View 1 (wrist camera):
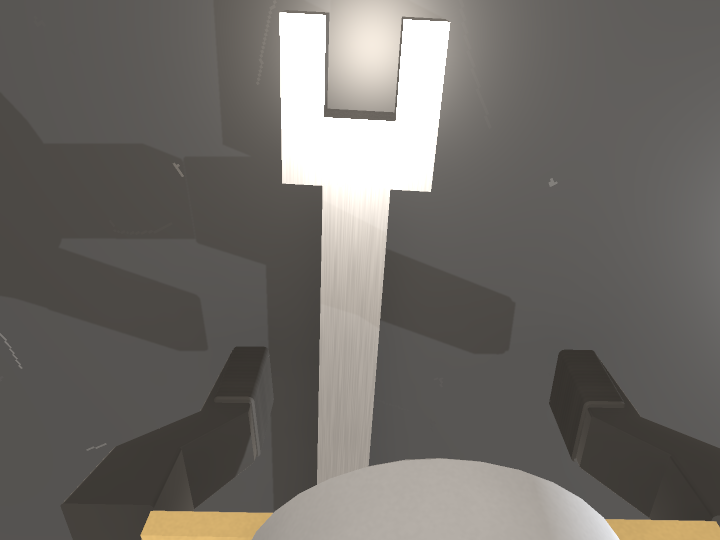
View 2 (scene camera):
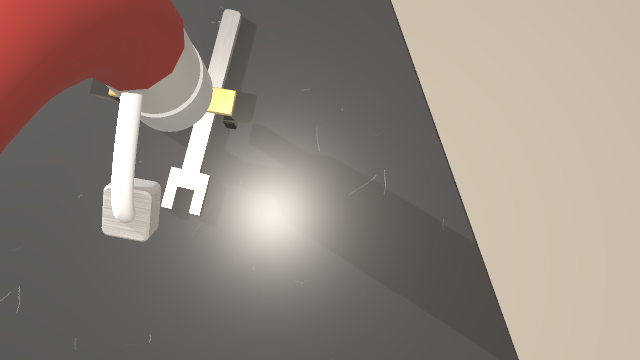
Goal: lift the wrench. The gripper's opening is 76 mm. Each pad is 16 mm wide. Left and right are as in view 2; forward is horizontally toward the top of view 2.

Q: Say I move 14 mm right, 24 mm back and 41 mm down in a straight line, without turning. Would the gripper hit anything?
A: Yes
